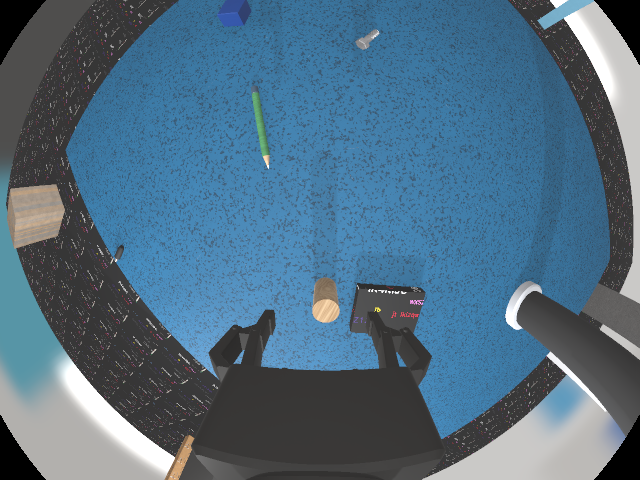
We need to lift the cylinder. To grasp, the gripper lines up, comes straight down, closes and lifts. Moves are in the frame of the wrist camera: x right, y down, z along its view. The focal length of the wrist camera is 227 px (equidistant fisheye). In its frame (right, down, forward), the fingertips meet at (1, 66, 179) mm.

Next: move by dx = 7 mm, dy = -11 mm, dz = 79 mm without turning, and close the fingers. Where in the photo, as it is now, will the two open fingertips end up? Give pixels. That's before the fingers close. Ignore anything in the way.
(293, 286) and (359, 287)

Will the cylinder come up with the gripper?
Yes
